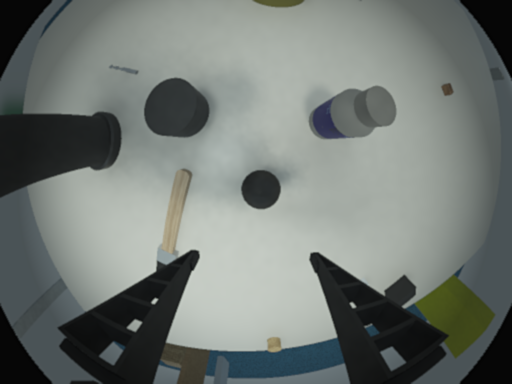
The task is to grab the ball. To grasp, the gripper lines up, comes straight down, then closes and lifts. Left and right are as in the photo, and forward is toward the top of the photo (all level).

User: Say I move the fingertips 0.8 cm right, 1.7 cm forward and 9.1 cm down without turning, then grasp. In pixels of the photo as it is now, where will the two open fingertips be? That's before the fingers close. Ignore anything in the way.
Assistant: (231, 190) and (294, 191)

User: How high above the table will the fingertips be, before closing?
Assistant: 2.5 cm

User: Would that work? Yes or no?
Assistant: Yes

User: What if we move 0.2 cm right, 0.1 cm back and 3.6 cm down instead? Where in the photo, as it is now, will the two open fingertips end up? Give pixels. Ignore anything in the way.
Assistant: (215, 229) and (299, 231)

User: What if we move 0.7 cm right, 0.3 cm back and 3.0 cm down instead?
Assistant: (220, 235) and (307, 236)
